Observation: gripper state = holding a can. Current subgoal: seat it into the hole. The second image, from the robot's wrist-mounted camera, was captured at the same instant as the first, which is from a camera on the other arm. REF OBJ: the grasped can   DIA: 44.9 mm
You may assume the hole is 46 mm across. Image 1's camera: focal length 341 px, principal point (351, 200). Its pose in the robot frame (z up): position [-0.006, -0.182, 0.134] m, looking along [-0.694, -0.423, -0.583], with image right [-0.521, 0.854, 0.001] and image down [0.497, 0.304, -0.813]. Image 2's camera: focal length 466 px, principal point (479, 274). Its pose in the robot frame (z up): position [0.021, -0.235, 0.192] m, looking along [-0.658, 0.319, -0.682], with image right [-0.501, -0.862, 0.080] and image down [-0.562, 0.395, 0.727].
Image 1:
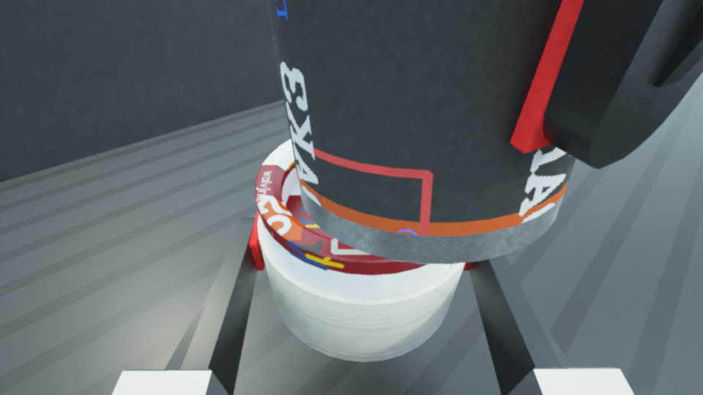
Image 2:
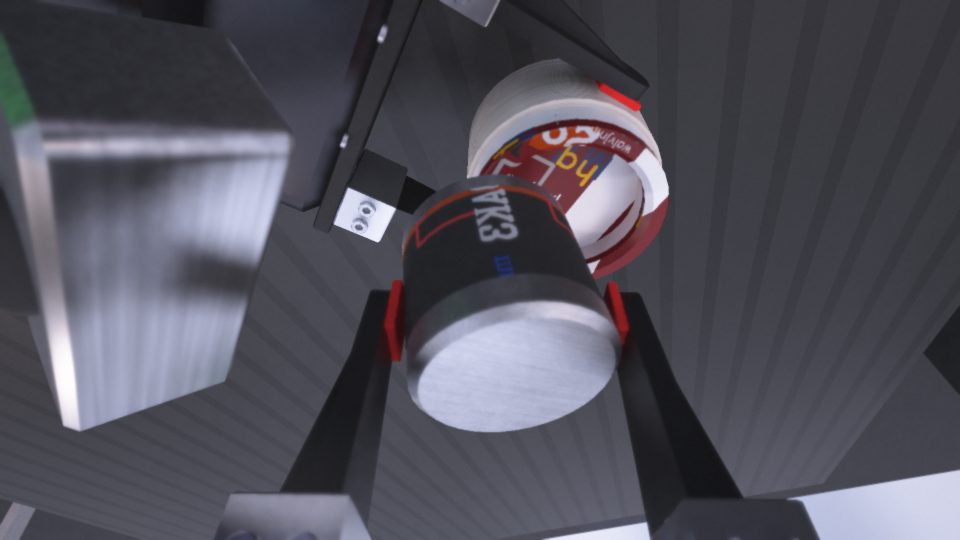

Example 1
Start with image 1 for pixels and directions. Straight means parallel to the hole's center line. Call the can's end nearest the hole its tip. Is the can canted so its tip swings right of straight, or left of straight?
Right

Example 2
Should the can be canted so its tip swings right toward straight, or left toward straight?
Left

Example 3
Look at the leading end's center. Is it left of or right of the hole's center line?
right

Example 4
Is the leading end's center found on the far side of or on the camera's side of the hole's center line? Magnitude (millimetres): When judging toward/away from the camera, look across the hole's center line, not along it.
camera's side, 21.7 mm

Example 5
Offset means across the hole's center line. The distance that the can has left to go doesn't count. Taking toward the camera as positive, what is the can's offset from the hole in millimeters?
21.7 mm

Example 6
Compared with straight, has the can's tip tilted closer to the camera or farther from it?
Closer to the camera.

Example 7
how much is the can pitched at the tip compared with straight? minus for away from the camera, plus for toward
+7°
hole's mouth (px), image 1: (366, 174)
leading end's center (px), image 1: (421, 187)
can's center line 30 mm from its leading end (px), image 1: (431, 5)
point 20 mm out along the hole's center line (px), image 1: (369, 105)
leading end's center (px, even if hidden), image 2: (485, 241)
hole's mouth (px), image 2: (567, 218)
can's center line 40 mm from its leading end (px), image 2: (513, 362)
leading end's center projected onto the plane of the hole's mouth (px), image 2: (485, 209)
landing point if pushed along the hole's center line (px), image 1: (411, 239)
